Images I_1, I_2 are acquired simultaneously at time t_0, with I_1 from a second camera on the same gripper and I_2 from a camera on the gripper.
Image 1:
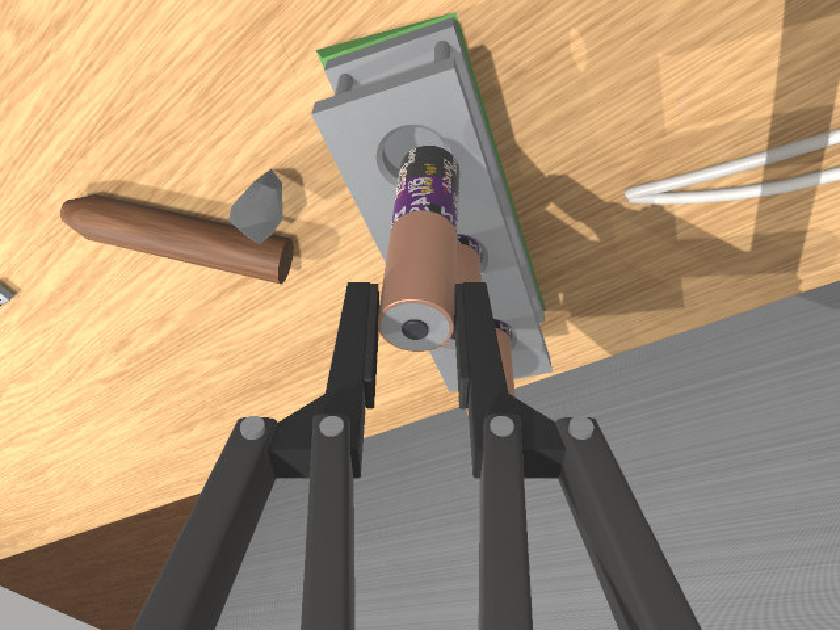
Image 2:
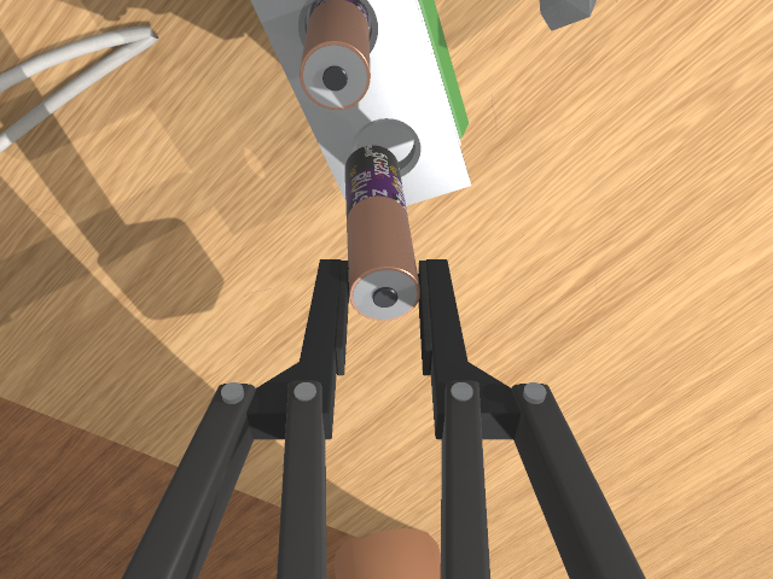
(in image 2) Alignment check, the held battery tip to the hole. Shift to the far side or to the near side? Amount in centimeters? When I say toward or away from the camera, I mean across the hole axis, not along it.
0.15 cm to the near side
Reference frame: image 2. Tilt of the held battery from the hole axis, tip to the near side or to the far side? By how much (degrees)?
1 degree to the far side
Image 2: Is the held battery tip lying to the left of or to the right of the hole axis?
left
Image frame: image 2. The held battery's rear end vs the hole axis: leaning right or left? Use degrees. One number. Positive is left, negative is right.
-2
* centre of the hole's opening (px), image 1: (414, 158)
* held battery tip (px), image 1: (429, 171)
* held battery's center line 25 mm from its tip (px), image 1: (425, 222)
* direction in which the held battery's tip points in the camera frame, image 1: [0.07, -0.72, 0.69]
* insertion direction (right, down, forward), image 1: [0.03, -0.70, 0.71]
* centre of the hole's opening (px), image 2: (386, 150)
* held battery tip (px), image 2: (371, 169)
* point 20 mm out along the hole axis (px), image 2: (388, 181)
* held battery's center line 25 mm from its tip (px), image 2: (376, 210)
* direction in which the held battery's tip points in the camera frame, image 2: [-0.07, -0.65, 0.76]
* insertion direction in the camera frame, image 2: [-0.03, -0.67, 0.74]
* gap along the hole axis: 0.95 cm
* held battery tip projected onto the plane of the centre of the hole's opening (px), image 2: (371, 155)
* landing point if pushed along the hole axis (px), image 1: (430, 154)
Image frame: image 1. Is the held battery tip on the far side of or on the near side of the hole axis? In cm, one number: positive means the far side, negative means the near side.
-0.19
